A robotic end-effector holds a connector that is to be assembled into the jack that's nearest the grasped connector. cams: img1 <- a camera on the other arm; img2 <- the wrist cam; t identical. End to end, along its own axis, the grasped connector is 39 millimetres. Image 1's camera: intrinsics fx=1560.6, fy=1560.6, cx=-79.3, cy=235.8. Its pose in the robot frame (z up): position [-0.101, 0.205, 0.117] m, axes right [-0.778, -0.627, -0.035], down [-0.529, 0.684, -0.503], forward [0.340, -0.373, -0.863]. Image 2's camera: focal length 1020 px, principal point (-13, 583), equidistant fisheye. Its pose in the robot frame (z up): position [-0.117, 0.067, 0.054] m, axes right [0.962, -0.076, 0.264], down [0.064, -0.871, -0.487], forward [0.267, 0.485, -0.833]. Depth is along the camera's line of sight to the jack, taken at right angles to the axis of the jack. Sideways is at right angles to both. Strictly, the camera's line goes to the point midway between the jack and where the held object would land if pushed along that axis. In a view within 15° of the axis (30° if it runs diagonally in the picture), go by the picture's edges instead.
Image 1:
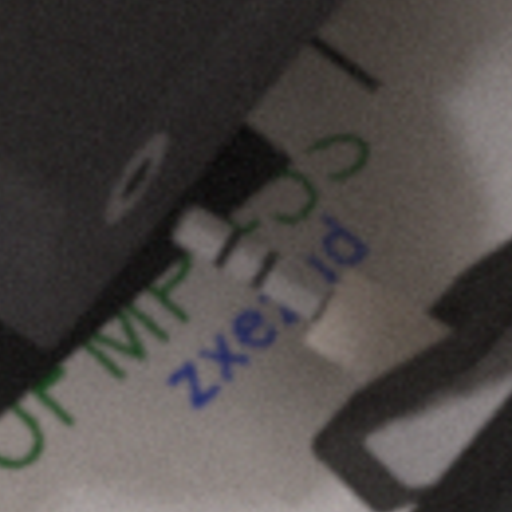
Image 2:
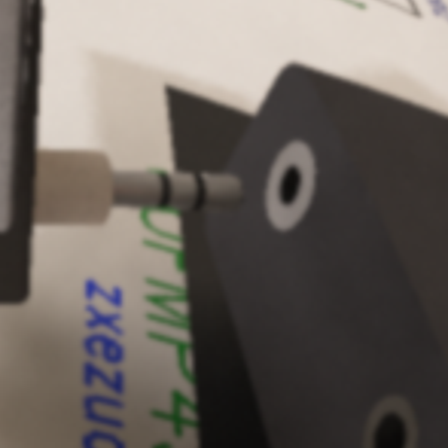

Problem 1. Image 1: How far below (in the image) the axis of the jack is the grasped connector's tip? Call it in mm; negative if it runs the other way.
1.1
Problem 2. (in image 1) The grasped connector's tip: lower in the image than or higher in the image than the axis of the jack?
Lower
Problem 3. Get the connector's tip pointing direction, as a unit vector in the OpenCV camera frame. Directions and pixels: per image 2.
[0.97, -0.09, 0.21]
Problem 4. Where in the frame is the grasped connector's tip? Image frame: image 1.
(179, 220)
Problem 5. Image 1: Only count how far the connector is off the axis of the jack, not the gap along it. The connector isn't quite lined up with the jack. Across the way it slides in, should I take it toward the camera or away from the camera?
toward
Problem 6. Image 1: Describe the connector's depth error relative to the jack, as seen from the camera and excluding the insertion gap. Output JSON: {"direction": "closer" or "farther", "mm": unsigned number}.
{"direction": "farther", "mm": 2.2}
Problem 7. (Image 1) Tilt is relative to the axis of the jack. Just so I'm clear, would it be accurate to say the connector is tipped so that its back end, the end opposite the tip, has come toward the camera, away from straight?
No
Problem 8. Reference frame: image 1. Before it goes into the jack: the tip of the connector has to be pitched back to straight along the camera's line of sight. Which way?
Away from the lens
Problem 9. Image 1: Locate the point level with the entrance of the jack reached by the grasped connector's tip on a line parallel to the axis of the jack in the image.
(134, 192)
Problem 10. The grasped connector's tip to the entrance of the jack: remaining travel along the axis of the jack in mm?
4.6 mm
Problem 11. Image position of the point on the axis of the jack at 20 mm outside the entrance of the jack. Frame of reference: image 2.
(96, 139)
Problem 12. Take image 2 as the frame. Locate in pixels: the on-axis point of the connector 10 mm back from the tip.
(141, 189)
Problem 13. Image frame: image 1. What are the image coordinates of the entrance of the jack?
(136, 178)
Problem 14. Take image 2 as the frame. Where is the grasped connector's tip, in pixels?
(238, 194)
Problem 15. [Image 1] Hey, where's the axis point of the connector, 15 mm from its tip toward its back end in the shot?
(336, 312)
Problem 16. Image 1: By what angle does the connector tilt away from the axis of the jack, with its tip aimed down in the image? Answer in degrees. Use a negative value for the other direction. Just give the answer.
2
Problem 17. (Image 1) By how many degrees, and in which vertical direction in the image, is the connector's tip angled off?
2° down
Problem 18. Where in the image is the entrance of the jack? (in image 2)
(290, 185)
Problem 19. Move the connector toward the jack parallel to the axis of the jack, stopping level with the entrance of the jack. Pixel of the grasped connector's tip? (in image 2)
(279, 204)
